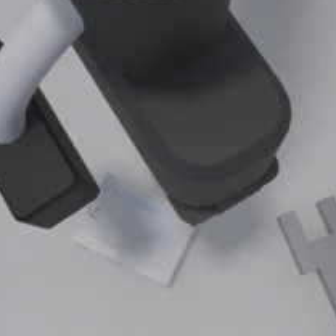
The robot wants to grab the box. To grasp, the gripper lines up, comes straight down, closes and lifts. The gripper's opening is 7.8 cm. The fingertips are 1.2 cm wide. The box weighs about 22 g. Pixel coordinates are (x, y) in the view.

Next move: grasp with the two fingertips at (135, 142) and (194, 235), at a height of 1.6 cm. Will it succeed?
No
